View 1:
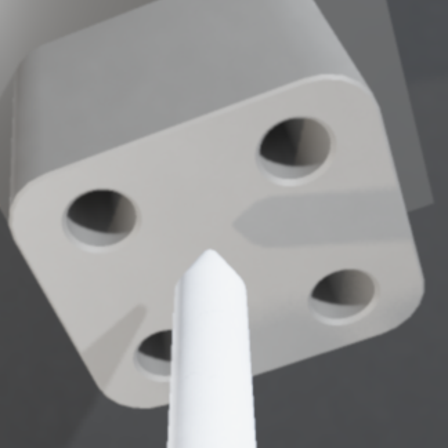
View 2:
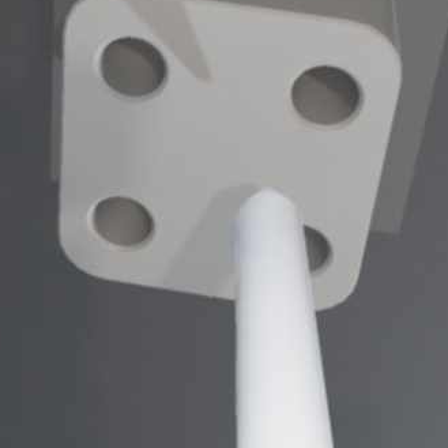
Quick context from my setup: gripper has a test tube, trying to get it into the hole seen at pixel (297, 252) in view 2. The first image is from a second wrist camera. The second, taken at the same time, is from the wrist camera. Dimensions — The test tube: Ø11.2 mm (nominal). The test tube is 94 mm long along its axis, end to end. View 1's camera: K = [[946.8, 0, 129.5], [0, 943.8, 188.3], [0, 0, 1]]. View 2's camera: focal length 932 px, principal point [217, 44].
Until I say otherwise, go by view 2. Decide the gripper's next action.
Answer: Tilt the test tube's back end 6 deg left and 7 deg away from the camera, pivoting on its tip. Move the test tube 6.8 mm right and 19.9 mm away from the camera. Then guide it straight in.
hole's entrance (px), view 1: [296, 151]
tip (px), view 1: [209, 257]
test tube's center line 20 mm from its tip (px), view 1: [210, 334]
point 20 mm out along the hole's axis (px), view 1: [326, 220]
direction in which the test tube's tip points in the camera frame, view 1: [0.07, -0.52, 0.85]
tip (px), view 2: [266, 193]
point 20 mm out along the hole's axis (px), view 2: [292, 325]
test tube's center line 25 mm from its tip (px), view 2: [272, 274]
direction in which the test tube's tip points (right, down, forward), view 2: [0.01, -0.34, 0.94]
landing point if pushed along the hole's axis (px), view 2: [270, 164]
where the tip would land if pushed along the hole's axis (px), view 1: [201, 224]
